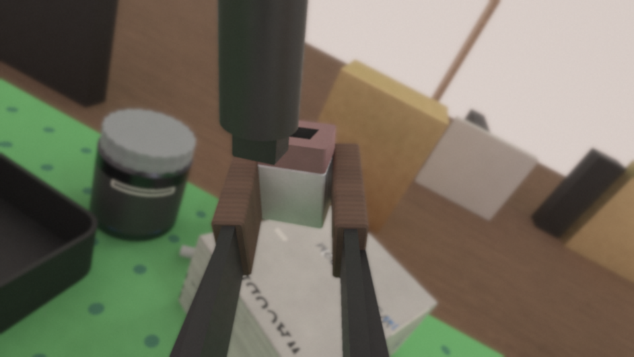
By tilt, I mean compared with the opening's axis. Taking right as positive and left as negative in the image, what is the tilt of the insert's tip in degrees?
-5°
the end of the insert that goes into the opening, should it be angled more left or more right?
right
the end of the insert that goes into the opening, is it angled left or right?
left
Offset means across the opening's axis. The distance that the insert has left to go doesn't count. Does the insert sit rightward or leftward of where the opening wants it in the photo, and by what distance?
Leftward, 7 mm
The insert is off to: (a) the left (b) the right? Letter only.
a
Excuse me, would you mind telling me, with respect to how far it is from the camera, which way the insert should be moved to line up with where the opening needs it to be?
Farther from the camera
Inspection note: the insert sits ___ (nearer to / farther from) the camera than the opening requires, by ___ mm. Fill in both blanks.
Nearer to, 31 mm
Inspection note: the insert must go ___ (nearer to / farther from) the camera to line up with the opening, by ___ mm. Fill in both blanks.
Farther from, 31 mm
